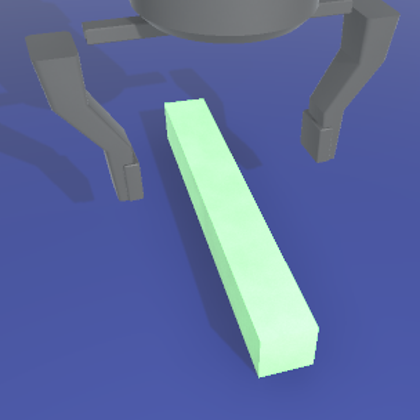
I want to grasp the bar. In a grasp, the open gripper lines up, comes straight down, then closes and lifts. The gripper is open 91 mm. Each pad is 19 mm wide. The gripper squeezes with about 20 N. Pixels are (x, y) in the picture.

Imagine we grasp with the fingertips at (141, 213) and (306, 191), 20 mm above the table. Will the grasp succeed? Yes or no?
Yes
